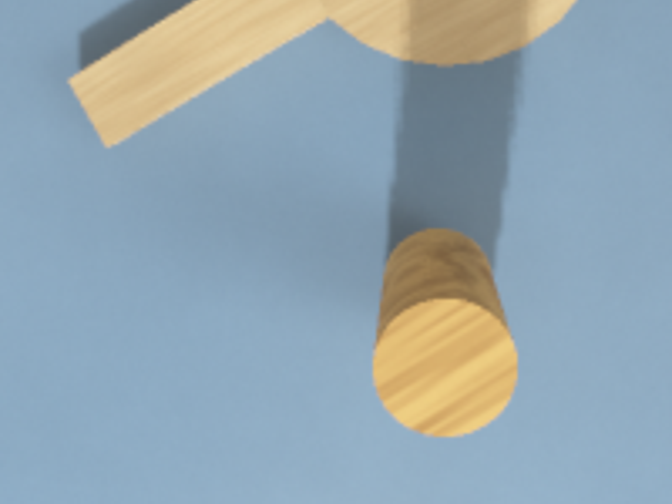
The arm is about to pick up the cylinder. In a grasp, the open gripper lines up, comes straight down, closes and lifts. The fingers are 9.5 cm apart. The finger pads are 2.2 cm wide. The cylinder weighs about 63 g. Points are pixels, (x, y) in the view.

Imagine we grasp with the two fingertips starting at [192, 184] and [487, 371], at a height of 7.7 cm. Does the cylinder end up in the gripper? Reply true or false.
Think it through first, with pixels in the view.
Way in: a finger hits the cylinder at [479, 427].
Answer: false
